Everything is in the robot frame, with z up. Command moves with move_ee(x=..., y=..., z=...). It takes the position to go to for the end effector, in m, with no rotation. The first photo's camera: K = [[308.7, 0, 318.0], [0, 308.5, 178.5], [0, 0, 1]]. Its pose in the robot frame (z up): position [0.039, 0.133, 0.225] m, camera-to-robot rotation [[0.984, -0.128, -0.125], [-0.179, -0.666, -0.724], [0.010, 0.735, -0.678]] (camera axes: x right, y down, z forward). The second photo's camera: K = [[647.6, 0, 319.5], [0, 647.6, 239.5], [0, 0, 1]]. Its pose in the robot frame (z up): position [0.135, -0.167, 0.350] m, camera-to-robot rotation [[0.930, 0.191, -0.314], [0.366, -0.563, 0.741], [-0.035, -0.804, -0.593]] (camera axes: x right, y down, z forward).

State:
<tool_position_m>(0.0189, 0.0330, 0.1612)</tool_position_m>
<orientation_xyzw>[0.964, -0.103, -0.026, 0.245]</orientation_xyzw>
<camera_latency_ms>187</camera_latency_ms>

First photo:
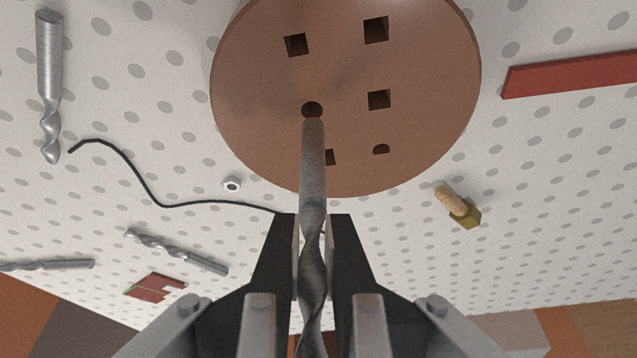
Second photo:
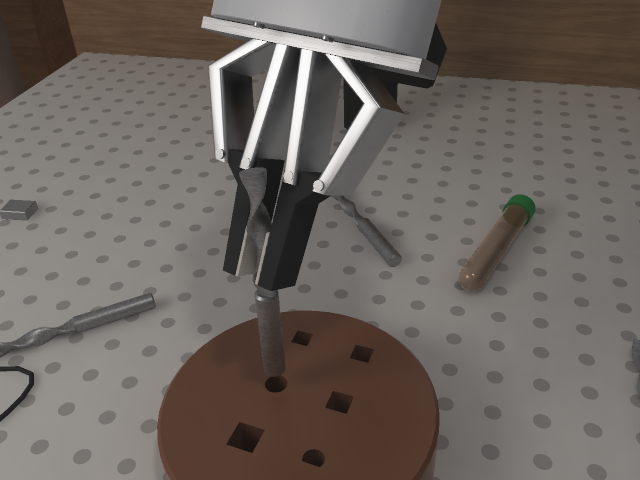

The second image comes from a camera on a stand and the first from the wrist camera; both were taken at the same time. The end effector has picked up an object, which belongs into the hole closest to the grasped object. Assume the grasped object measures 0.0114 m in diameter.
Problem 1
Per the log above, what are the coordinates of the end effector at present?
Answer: (0.0189, 0.0330, 0.1612)

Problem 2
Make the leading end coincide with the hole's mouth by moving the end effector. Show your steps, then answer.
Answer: Now at (0.0189, 0.0330, 0.1612)
Move by (-0.0005, 0.0005, -0.0117)
x: 0.0189 - 0.0005 = 0.0184
y: 0.0330 + 0.0005 = 0.0335
z: 0.1612 - 0.0117 = 0.1495
Final answer: move_ee(x=0.0184, y=0.0335, z=0.1495)
